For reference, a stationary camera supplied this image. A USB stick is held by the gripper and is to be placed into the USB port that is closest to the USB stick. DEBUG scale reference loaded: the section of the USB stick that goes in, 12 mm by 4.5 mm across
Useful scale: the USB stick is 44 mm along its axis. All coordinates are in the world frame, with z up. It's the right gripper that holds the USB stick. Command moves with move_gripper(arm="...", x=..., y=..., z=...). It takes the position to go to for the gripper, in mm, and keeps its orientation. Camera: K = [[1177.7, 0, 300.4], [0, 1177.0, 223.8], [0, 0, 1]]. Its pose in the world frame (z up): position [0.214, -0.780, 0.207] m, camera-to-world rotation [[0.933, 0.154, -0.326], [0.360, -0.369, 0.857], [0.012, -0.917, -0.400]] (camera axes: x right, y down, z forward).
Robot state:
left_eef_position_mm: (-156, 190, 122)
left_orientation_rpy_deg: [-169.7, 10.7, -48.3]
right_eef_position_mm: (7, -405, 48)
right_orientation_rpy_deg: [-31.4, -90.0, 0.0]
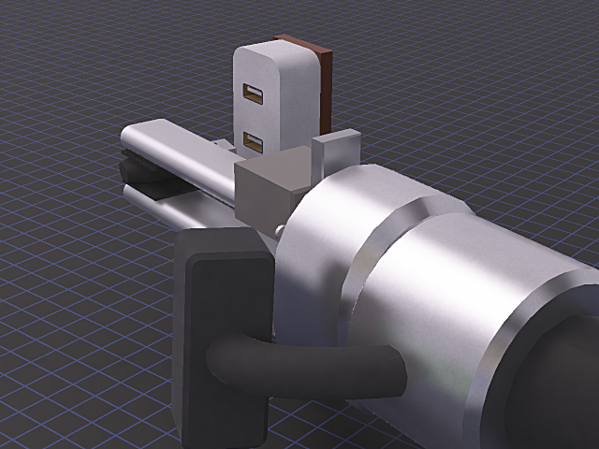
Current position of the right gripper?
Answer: (7, -405, 48)

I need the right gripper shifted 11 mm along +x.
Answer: move_gripper(arm="right", x=18, y=-405, z=48)

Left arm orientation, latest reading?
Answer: [-169.7, 10.7, -48.3]
